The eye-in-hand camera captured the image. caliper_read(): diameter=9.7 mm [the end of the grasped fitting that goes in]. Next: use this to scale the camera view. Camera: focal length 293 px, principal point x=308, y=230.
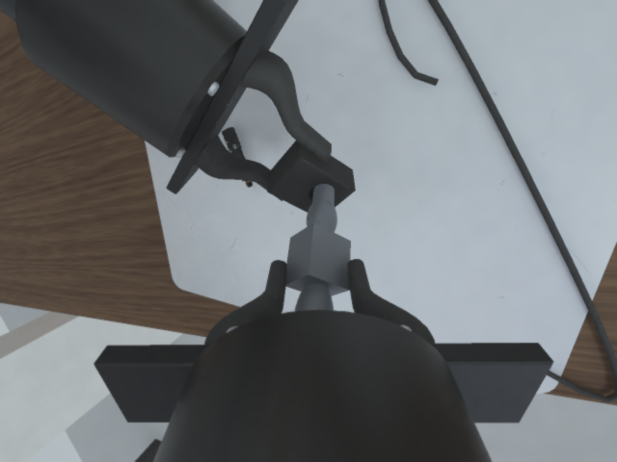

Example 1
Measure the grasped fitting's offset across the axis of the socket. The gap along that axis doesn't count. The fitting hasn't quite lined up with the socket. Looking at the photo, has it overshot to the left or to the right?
It has overshot to the right.
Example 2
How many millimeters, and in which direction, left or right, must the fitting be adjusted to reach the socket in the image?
2.2 mm, left
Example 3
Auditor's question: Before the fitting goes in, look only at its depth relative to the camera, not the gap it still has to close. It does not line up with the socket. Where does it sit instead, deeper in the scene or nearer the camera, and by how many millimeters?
Nearer the camera, 3.5 mm
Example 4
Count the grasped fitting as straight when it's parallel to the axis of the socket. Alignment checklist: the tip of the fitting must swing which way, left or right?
left
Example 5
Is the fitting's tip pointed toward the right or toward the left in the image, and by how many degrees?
Toward the right, 5.4°
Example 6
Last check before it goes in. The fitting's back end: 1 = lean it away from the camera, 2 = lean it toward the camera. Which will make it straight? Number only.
2
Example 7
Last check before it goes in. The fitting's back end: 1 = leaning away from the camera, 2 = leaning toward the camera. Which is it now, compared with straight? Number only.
1
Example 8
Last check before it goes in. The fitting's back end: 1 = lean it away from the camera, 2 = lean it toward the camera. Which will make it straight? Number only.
2
